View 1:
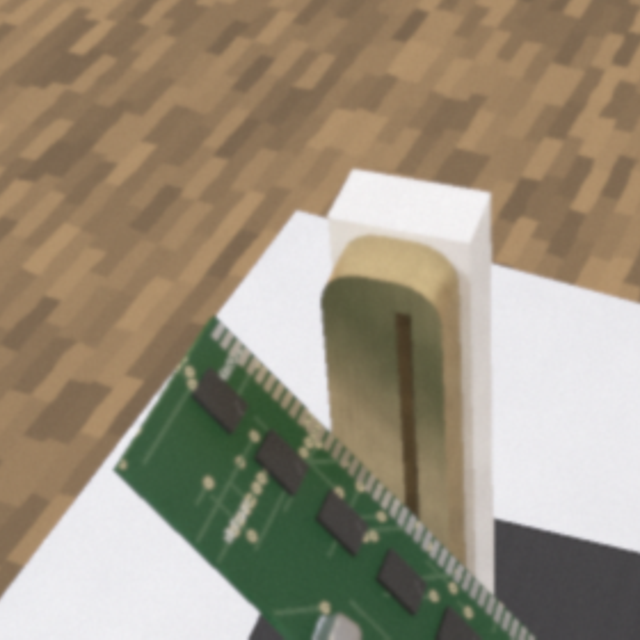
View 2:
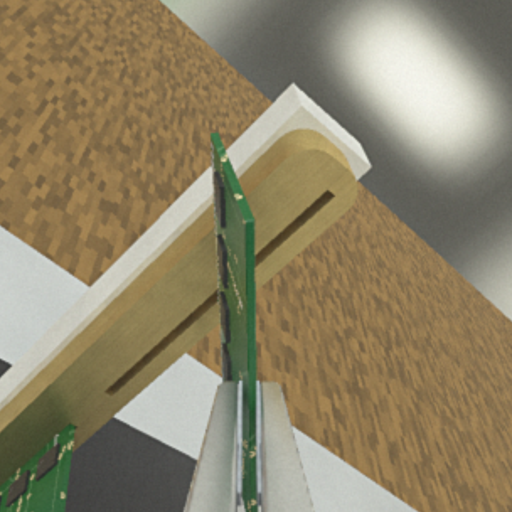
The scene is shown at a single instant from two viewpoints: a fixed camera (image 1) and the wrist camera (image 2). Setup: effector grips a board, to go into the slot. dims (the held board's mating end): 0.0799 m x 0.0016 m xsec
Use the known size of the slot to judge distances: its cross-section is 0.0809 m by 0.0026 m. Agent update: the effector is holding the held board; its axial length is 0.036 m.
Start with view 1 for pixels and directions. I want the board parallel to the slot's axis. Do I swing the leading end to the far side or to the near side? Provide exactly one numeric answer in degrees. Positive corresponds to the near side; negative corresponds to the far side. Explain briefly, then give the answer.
If it were straight, the board would be seen about 53° from end-on
It's seen about 46° from end-on
Its back end leans 53 - 46 = 7° to the near side, so its leading end points to the far side
So: 7

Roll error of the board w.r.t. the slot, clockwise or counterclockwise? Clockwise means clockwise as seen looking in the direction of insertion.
Counterclockwise

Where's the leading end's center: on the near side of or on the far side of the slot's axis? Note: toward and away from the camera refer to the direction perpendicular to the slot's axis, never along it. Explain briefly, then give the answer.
View 1: leading end at (378, 484), slot at (411, 487)
View 2: leading end at (221, 294), slot at (210, 302)
Let g be the gap along the axis, d the offset away from view 1's camera, and s the offset to the right in view 1
s ≈ -5.3 mm
In view 1 it looks 1.5 mm out along the axis: 0.8 g + 0.61 d + 0.01 s = 1.5
In view 2 it looks 2.7 mm across the axis (right is positive): -0.89 d + 0.46 s = 2.7
Solving: g = 6.3 mm, d = -5.8 mm
So: Near side

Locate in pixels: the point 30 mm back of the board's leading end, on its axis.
(318, 624)

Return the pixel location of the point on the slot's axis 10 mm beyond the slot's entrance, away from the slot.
(392, 534)

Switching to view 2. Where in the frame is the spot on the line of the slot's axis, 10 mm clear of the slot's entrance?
(212, 330)

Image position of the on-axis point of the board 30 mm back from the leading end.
(247, 385)

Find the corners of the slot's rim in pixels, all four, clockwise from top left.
(106, 390), (324, 191), (332, 198), (114, 394)

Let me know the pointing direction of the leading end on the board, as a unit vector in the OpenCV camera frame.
[-0.20, -0.51, 0.84]

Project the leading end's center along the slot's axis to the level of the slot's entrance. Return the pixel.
(219, 277)

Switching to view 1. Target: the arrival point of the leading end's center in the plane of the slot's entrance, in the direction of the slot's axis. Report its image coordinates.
(390, 455)
